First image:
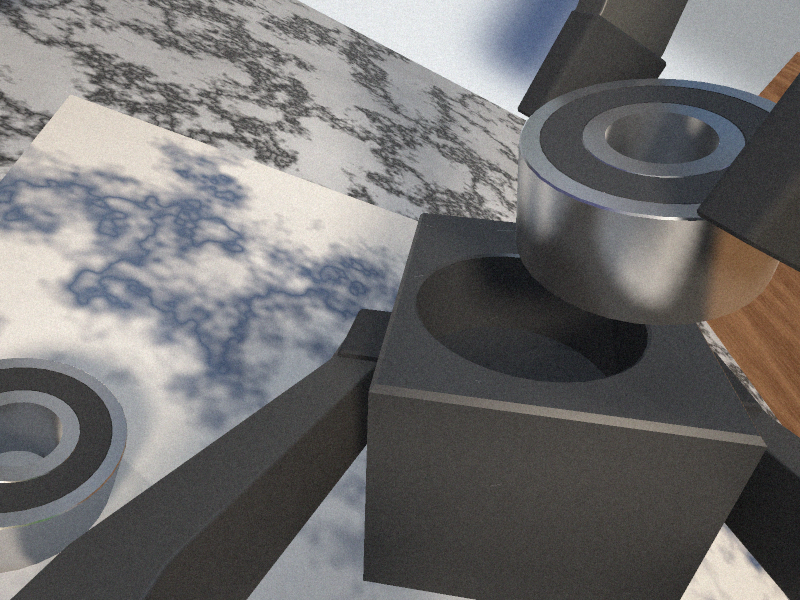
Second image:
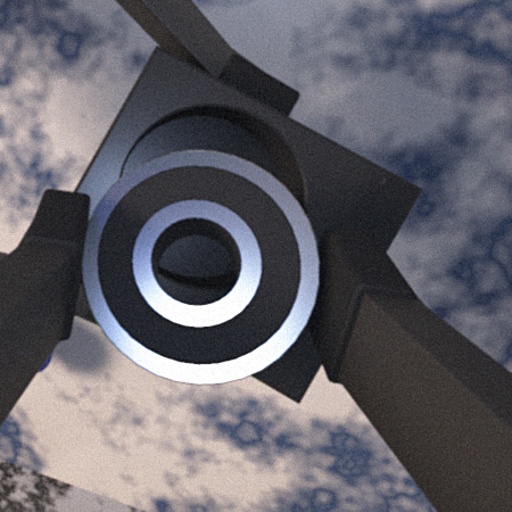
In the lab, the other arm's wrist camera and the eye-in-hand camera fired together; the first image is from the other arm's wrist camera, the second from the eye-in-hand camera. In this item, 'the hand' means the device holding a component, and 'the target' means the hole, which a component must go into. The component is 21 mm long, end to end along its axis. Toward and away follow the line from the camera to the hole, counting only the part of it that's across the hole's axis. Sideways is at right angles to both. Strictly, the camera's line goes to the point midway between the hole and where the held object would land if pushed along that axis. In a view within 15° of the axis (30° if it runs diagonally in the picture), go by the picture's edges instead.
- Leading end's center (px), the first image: x=637, y=237
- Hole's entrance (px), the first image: x=529, y=306
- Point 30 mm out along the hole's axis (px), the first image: x=559, y=160
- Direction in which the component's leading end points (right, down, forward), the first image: [0.12, 0.71, 0.69]
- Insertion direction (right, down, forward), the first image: [-0.05, 0.85, 0.52]
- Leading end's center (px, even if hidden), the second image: x=196, y=273
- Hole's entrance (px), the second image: x=211, y=196
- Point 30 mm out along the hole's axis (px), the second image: x=234, y=197
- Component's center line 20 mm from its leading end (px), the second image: x=195, y=261
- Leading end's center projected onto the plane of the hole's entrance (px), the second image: x=188, y=265
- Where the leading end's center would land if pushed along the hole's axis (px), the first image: x=615, y=308
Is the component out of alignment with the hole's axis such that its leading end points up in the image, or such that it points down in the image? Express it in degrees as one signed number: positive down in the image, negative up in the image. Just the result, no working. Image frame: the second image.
14
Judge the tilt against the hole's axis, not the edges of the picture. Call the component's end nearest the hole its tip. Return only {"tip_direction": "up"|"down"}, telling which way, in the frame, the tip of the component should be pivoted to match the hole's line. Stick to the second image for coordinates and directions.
{"tip_direction": "up"}
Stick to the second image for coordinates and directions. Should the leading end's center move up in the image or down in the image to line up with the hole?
Up
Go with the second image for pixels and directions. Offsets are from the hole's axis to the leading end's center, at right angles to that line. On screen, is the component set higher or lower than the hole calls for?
lower
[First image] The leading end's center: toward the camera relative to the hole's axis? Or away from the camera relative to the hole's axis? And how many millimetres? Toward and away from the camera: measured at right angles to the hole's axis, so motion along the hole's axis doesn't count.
Away, 7.6 mm
